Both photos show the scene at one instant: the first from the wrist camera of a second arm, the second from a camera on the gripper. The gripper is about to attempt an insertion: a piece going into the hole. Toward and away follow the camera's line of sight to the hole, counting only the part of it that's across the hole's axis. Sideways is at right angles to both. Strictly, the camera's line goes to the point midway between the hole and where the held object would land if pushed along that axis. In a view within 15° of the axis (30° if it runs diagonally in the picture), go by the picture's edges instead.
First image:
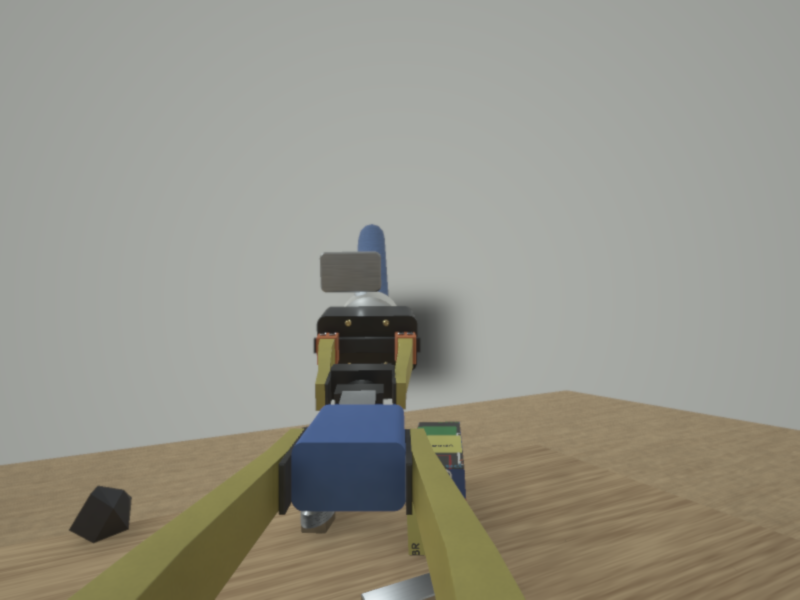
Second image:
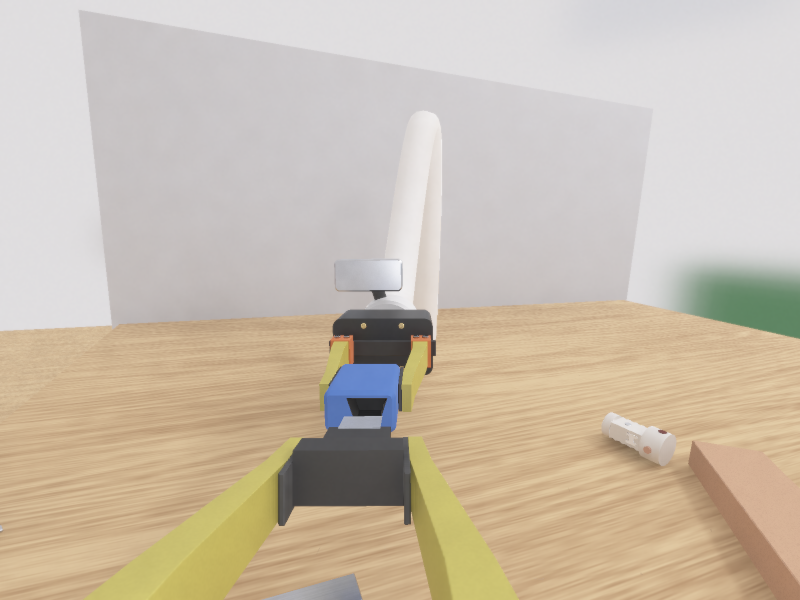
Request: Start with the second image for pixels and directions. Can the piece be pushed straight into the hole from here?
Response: Not yet. Swing the piece's rear end 8° farther from the camera, pivoting on its tip. Shift the piece 0.8 mm left. Then slide it straight in.
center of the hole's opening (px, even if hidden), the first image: [354, 425]
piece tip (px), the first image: [357, 414]
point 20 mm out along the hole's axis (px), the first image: [358, 413]
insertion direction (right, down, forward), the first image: [0.00, 0.00, -1.00]
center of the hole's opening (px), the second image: [366, 410]
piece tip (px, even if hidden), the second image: [363, 427]
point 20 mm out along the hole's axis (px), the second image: [362, 426]
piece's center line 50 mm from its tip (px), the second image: [351, 468]
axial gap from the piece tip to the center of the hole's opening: 20.3 mm
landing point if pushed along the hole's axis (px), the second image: [368, 411]
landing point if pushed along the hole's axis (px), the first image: [352, 426]
